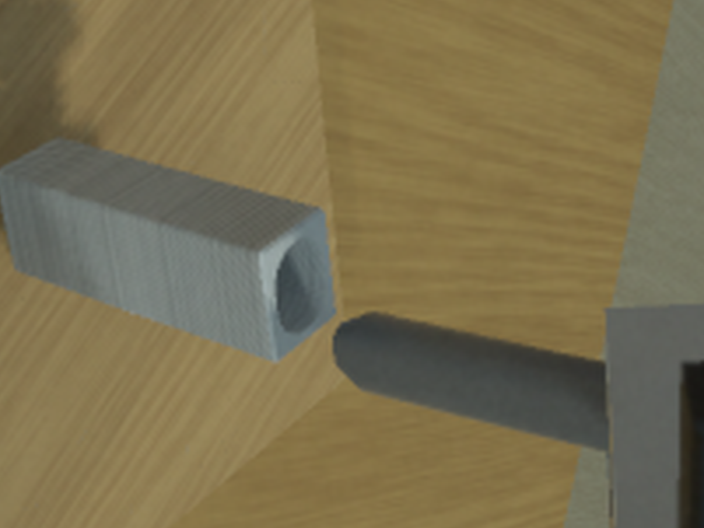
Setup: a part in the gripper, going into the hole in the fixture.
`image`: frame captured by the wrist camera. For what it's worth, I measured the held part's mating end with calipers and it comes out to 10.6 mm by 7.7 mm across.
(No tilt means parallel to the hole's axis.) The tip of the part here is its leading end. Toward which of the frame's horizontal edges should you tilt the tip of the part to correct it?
Toward the top edge

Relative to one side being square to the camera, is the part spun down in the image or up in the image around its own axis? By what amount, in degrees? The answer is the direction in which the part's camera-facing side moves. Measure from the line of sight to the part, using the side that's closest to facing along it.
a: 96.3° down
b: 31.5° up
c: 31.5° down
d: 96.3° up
c
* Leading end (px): [344, 345]

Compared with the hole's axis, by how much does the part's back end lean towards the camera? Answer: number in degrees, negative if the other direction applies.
2.1

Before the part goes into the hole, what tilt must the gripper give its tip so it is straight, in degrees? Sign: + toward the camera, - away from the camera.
+2.1°
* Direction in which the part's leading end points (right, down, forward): [-0.86, -0.09, 0.50]

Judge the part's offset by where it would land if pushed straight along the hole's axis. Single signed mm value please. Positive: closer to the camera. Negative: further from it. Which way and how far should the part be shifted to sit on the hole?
8.9
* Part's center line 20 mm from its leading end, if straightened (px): [480, 386]
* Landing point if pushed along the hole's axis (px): [326, 339]
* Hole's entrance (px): [301, 285]
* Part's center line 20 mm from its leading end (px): [479, 378]
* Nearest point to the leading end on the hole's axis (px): [319, 291]

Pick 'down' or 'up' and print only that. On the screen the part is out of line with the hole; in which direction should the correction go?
up

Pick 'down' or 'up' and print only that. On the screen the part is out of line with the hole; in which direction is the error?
down
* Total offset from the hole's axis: 10.5 mm
